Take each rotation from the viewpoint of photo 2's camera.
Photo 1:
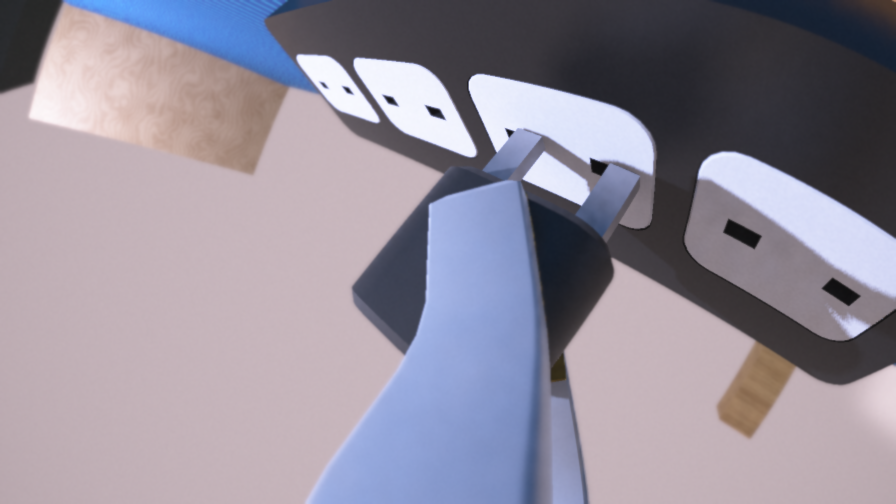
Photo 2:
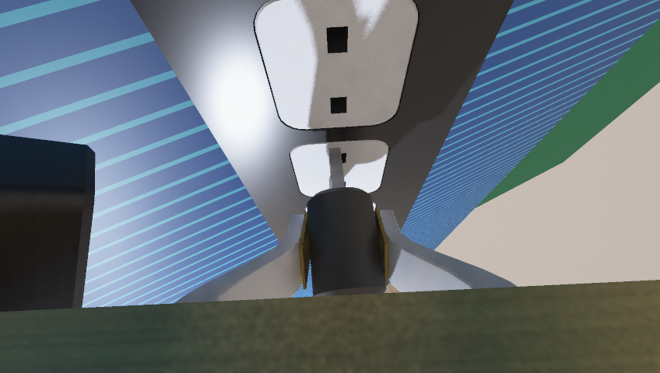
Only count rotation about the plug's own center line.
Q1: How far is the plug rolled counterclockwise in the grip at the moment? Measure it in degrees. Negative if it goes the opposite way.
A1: -3
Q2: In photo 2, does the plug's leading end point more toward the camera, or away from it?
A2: Away
